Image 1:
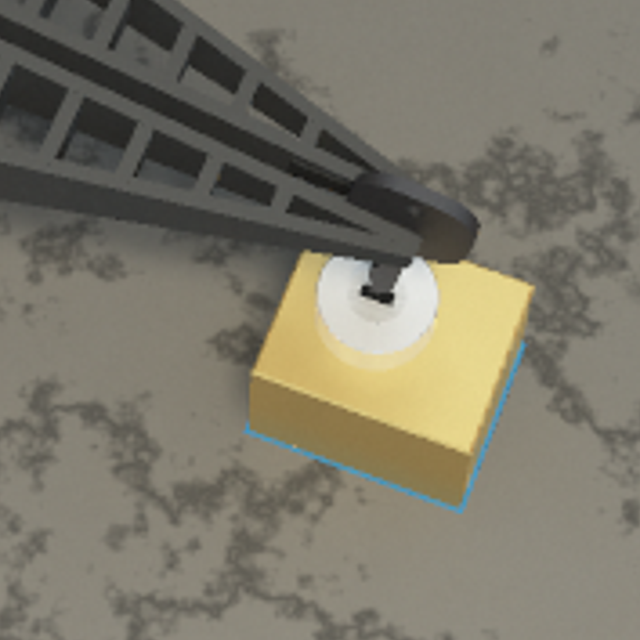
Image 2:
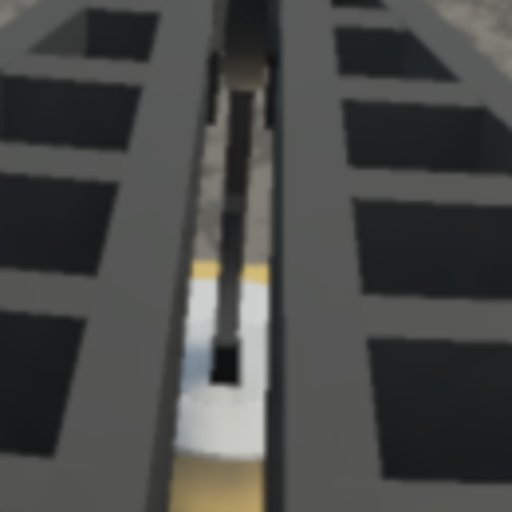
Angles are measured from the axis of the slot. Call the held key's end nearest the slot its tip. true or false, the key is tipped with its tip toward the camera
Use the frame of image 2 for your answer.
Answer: true
